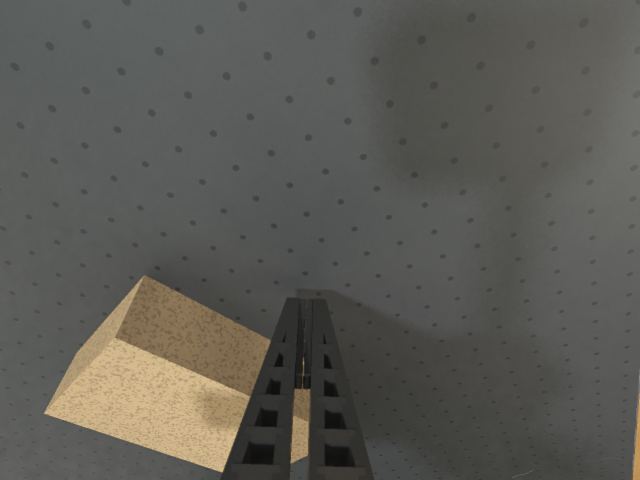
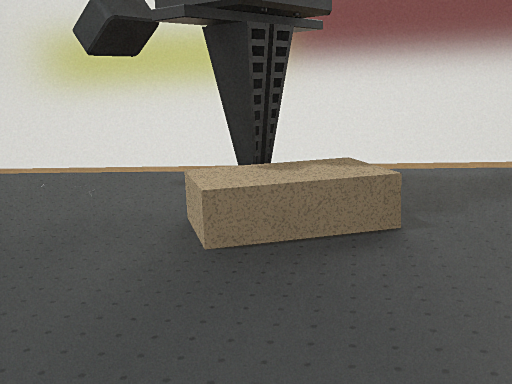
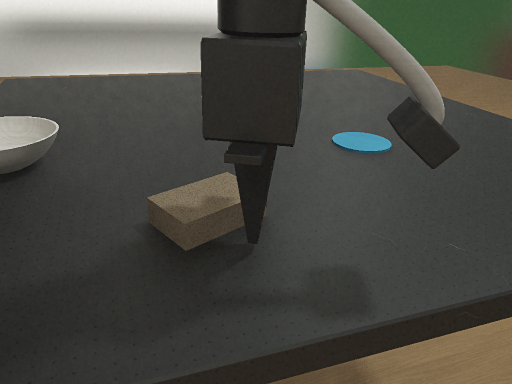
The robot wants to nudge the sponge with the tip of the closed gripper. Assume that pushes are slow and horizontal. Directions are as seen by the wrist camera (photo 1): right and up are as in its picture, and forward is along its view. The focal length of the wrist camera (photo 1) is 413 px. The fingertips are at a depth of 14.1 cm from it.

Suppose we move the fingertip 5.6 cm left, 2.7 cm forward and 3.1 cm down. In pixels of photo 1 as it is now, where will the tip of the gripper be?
[169, 372]

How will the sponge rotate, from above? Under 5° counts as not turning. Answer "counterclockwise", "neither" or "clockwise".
counterclockwise
